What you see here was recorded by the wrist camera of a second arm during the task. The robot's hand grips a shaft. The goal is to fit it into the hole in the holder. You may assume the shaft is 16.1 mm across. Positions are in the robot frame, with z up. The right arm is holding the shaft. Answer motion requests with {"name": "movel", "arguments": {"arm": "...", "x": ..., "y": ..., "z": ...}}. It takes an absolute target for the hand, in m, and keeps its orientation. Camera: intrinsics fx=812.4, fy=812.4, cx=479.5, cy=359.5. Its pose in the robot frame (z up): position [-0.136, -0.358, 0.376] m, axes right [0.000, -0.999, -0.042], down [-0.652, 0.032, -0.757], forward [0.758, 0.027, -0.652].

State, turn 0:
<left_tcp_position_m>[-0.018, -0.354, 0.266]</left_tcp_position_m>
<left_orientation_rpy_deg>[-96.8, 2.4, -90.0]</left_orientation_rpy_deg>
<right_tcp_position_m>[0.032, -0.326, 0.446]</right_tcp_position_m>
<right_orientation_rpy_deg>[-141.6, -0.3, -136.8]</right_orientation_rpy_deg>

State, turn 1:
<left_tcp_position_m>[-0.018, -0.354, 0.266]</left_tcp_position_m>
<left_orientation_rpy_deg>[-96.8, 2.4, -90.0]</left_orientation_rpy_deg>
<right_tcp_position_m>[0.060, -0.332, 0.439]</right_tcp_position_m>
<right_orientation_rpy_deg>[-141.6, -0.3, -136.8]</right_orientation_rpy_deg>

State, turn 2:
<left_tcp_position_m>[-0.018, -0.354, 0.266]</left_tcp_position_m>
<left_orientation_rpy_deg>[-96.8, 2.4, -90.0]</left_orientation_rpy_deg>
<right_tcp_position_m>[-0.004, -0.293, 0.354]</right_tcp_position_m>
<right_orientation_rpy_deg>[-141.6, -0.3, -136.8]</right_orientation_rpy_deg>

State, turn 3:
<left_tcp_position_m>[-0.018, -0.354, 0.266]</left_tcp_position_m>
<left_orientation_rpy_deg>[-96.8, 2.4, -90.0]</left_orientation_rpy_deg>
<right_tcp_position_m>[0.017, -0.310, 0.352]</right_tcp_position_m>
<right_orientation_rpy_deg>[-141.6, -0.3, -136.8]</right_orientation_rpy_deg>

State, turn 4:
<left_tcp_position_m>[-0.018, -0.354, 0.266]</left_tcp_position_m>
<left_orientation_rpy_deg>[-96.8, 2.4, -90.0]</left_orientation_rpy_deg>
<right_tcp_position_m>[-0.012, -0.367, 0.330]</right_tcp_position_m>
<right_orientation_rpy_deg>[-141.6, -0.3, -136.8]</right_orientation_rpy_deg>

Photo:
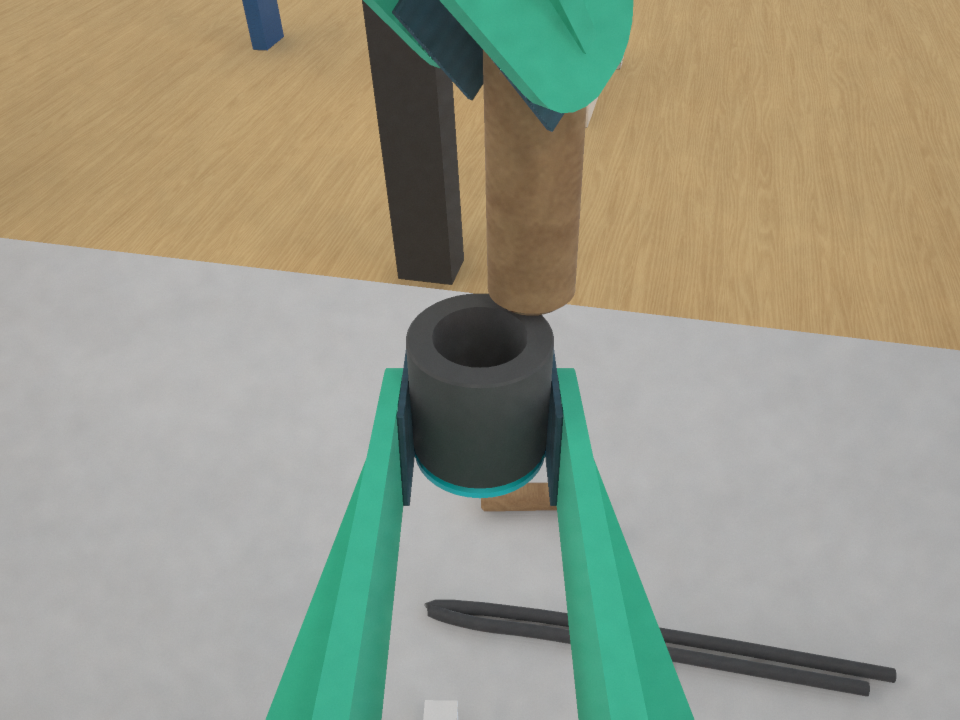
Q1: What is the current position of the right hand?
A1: [-0.012, -0.367, 0.330]
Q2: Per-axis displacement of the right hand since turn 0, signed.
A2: [-0.044, -0.041, -0.116]
